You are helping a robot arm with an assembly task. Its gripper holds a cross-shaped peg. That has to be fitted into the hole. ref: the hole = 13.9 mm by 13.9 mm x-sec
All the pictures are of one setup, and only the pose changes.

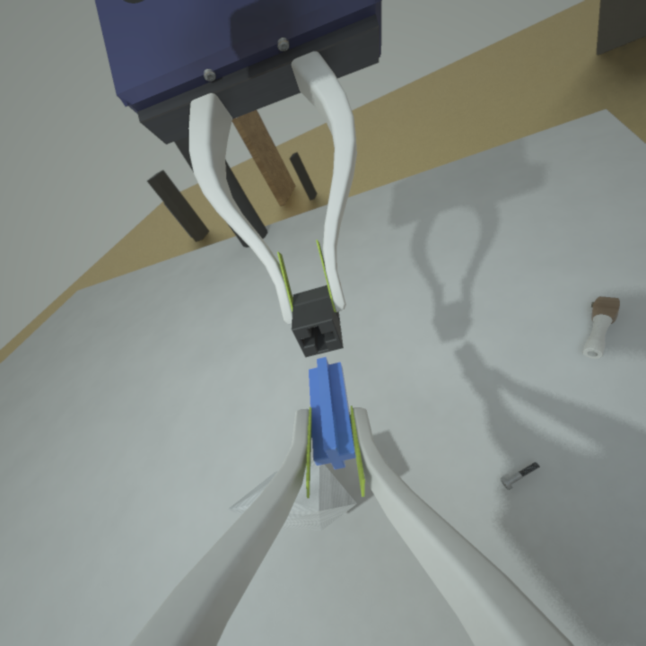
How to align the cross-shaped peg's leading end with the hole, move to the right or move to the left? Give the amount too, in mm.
left, 2.4 mm
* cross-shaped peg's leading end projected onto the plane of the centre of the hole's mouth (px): (324, 346)
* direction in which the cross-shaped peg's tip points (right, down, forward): [-0.07, -0.64, 0.76]

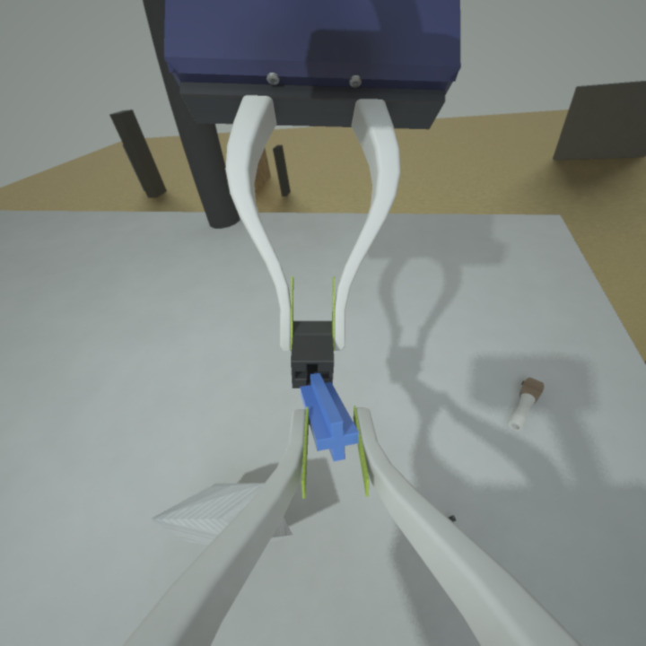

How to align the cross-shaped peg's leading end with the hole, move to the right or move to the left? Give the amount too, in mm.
left, 1.5 mm
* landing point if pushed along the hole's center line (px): (315, 380)
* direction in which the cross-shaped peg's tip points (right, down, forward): [-0.20, -0.24, 0.95]

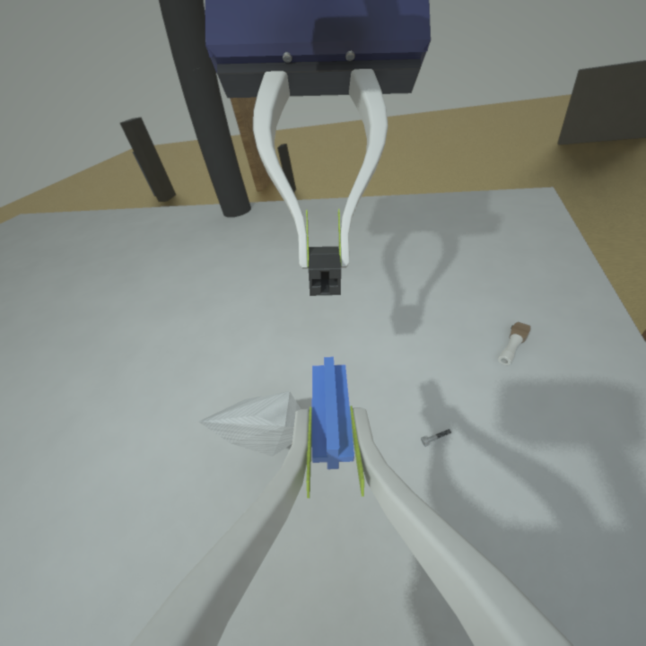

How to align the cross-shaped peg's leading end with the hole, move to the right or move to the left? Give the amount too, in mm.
0.0 mm
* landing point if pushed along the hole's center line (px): (325, 282)
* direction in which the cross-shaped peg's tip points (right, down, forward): [-0.02, -0.65, 0.76]

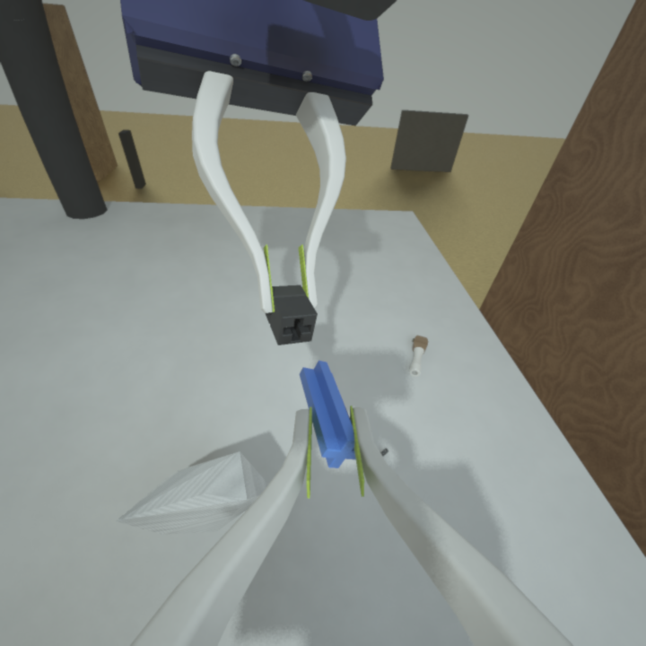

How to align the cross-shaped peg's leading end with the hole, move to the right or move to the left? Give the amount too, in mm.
right, 1.1 mm
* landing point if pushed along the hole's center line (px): (293, 325)
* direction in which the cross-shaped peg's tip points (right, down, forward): [-0.24, -0.54, 0.80]

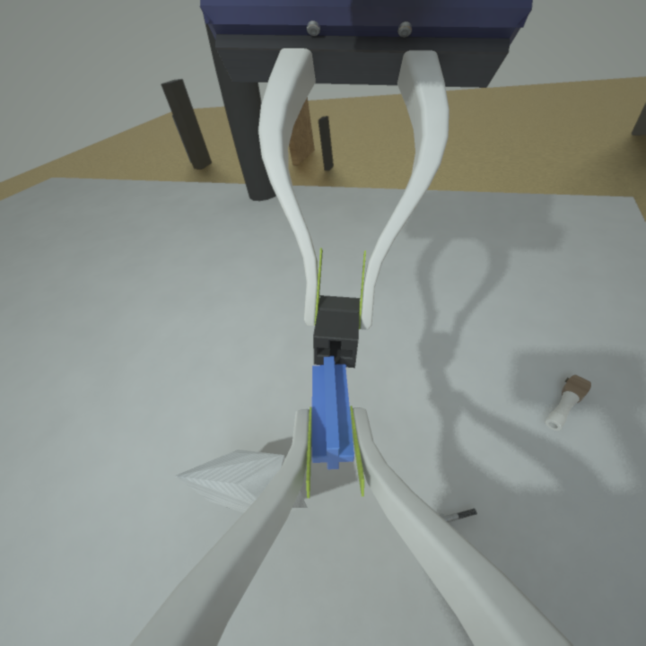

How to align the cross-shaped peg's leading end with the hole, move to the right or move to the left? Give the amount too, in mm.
right, 1.8 mm
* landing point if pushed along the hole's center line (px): (329, 359)
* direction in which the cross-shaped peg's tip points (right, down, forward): [-0.02, -0.65, 0.76]
